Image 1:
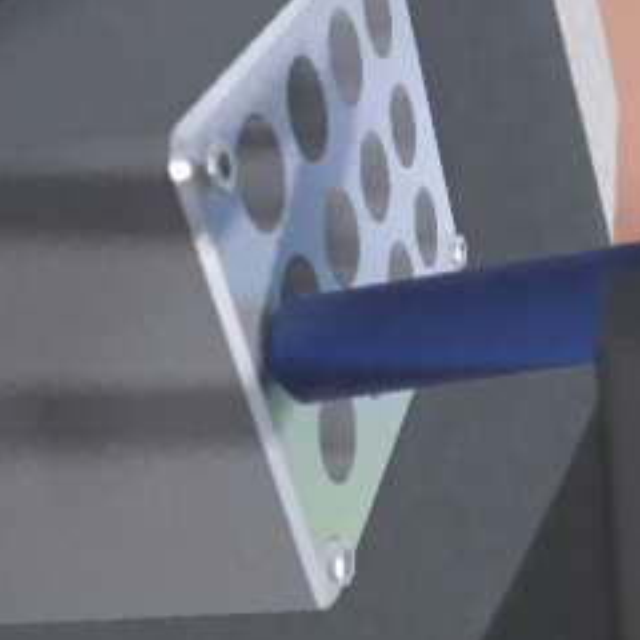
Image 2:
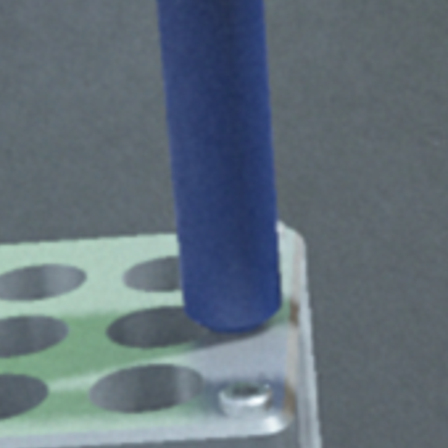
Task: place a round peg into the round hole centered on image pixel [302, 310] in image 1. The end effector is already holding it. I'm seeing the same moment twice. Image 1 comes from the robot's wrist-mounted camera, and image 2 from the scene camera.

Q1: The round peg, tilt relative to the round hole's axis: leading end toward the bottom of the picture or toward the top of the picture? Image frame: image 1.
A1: Down

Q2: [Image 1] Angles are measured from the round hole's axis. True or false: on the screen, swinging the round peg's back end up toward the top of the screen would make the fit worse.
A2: True

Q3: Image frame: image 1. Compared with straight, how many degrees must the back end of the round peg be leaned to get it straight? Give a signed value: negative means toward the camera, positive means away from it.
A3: +5°

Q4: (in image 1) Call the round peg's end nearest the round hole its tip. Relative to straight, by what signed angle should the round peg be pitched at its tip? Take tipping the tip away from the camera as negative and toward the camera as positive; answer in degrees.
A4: +5°
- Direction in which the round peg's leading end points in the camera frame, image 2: [0.05, 0.91, 0.42]
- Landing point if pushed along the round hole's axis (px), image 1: [279, 353]
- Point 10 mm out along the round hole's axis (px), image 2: [152, 254]
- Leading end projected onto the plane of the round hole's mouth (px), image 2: [234, 321]
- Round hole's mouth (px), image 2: [160, 326]
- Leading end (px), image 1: [284, 353]
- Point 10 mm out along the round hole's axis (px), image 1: [380, 305]
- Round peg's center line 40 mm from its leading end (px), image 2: [212, 28]
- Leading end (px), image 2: [234, 316]

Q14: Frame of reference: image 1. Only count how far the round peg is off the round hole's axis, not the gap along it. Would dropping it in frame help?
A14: No

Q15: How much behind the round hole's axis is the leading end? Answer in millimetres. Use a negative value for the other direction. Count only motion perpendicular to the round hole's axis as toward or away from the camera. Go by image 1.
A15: -8

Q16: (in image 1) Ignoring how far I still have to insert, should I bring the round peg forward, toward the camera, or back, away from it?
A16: I should bring it back.
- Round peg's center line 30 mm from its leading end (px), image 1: [525, 316]
